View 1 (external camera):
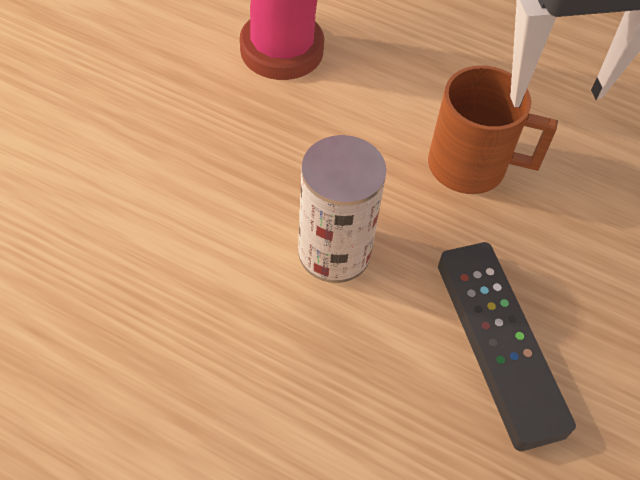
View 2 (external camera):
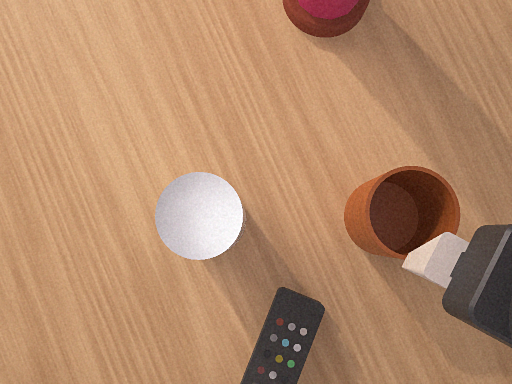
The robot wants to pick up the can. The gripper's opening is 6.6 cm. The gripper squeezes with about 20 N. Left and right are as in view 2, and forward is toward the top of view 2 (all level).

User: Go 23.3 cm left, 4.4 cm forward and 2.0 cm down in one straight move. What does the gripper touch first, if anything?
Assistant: The can
